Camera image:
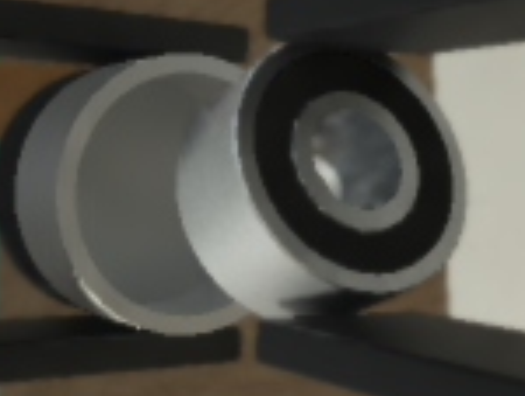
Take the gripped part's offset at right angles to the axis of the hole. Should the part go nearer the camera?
Yes

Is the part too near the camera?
No

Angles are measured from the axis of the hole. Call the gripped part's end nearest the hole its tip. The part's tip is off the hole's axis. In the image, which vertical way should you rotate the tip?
Up

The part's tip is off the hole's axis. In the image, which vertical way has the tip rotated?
Down

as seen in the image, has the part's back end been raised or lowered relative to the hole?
it's been raised.
